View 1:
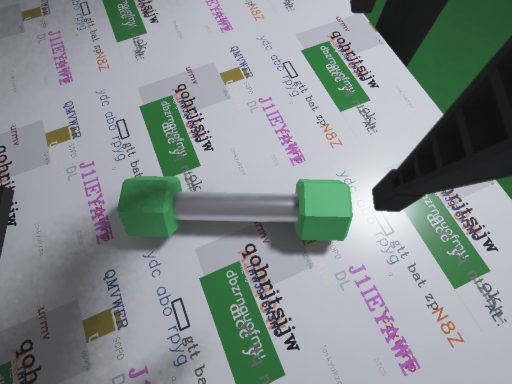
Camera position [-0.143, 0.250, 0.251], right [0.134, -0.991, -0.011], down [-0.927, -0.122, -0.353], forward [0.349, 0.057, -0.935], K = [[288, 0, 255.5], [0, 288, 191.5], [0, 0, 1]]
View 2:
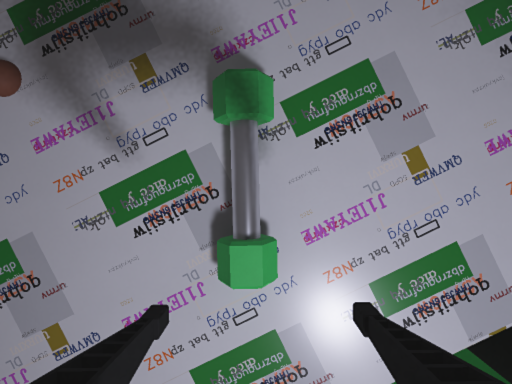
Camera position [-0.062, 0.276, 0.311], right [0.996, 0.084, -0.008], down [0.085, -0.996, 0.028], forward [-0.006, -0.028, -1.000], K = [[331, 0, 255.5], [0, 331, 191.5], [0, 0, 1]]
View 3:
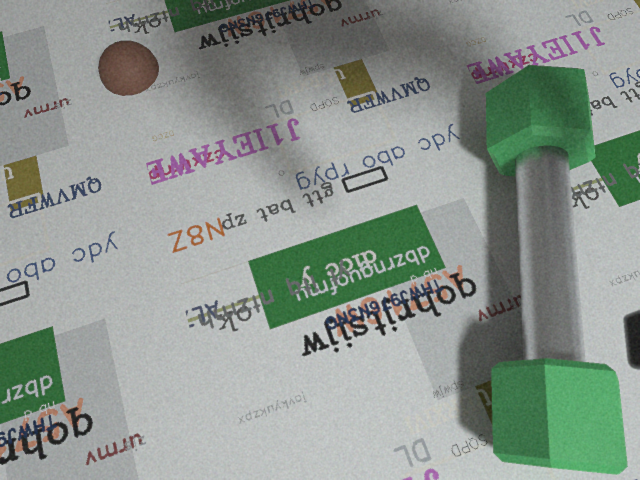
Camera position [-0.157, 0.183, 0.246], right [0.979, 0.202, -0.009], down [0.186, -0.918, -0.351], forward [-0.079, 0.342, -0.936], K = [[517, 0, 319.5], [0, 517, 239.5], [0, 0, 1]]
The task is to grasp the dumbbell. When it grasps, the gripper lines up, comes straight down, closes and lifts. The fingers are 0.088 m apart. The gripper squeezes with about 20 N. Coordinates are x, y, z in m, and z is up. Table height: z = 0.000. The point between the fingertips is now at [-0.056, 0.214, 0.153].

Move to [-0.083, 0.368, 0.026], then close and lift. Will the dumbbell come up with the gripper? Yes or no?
No

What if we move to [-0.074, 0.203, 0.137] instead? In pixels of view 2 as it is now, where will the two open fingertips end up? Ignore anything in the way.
[141, 320] and [307, 318]

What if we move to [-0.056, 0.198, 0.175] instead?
[152, 372] and [363, 370]

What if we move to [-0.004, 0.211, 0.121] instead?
[273, 304] and [426, 302]

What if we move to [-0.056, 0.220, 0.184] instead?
[149, 329] and [376, 326]
